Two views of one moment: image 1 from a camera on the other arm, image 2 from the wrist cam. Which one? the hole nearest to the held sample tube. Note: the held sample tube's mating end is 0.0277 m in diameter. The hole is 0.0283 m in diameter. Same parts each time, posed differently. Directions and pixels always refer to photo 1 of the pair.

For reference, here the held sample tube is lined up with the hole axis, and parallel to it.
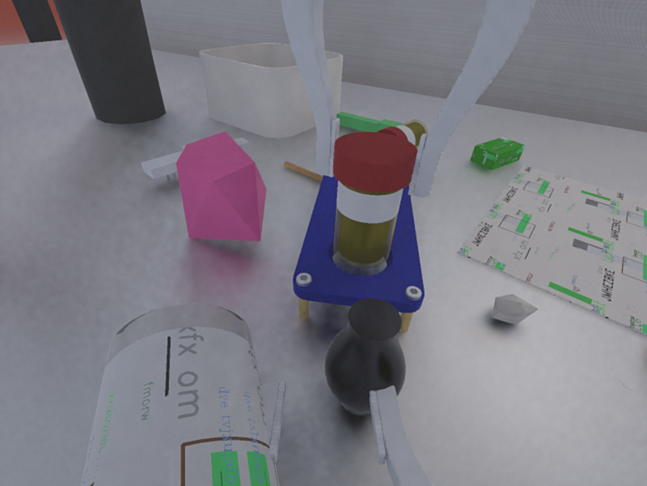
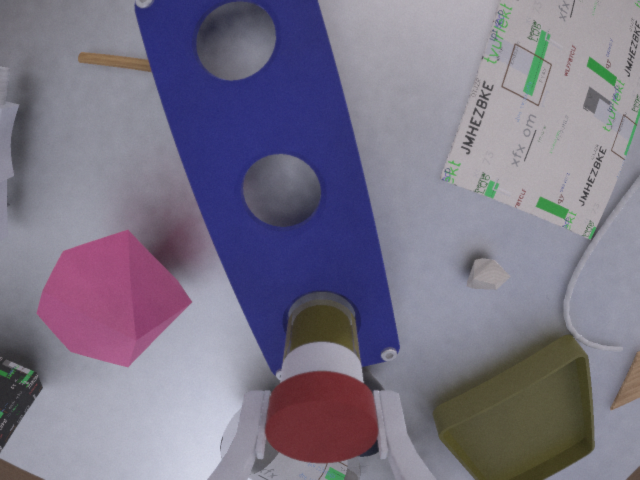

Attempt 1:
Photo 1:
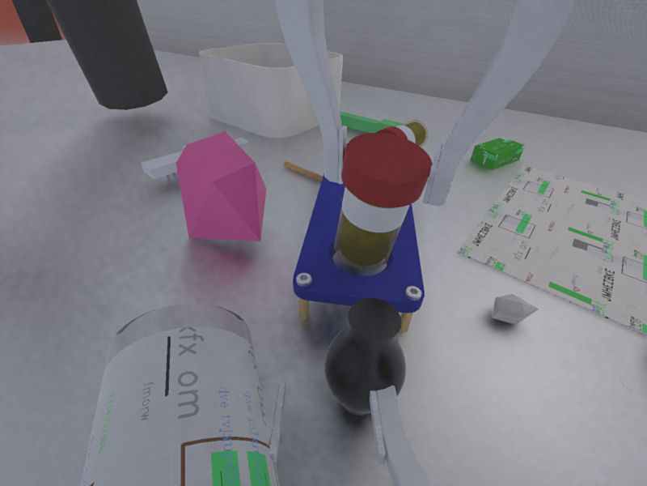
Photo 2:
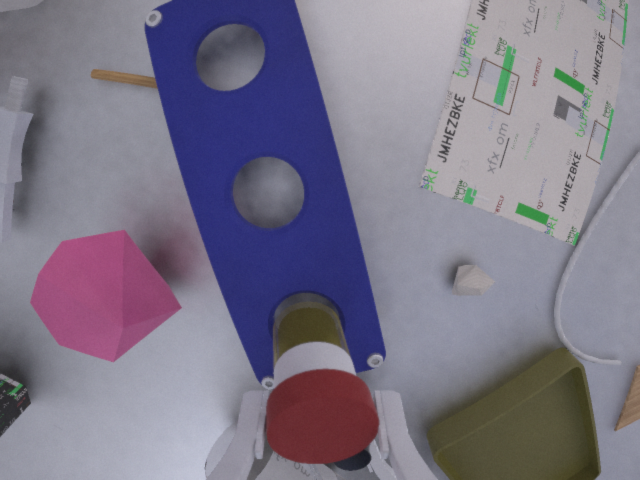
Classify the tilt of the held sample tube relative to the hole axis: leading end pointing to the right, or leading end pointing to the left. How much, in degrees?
6 degrees left

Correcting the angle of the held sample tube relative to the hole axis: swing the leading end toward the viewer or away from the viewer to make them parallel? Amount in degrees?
8 degrees toward

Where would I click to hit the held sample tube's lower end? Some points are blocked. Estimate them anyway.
(361, 249)

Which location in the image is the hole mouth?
(360, 253)

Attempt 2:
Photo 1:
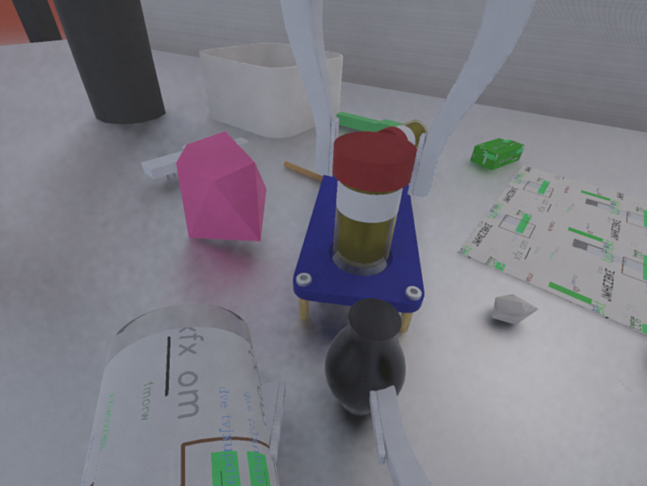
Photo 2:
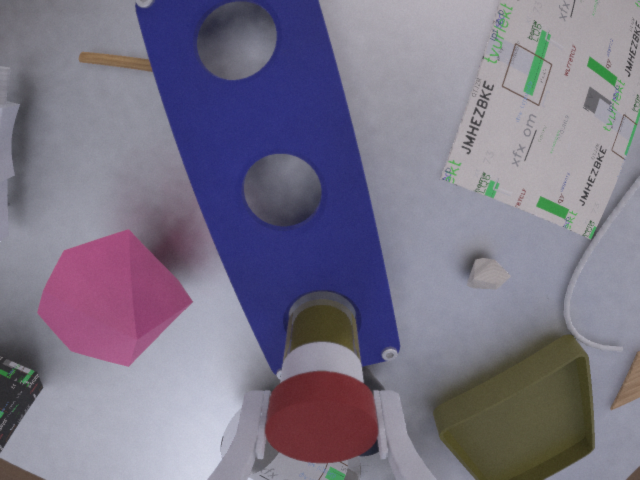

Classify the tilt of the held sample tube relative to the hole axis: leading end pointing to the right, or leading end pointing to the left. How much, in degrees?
0 degrees

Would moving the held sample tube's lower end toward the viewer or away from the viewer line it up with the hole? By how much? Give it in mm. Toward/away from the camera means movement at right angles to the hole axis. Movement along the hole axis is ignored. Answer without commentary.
0 mm

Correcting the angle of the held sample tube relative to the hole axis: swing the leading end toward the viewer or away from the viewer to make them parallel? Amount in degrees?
0 degrees

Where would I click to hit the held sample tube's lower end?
(360, 250)

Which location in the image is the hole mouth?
(360, 253)

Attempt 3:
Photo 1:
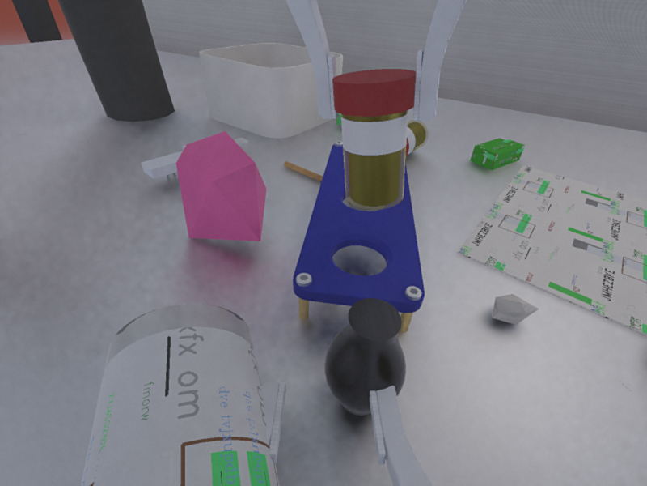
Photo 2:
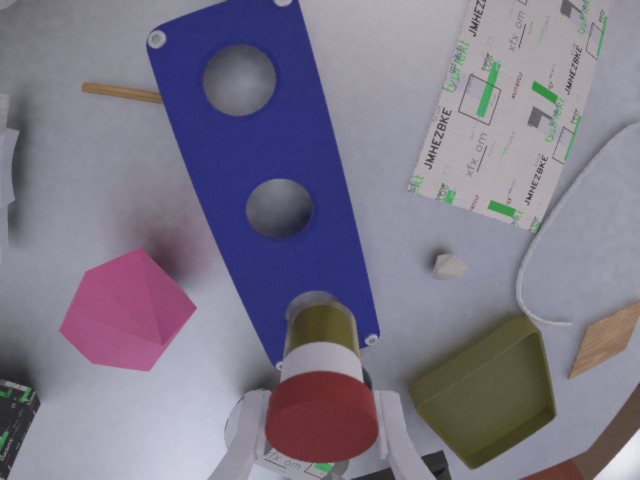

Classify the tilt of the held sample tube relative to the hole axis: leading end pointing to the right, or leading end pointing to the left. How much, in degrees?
8 degrees right

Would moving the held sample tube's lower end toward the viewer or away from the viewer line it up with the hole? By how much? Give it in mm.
14 mm toward

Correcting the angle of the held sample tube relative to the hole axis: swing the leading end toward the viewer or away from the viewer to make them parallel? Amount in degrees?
2 degrees away

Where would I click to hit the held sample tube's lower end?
(374, 197)

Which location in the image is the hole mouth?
(360, 253)
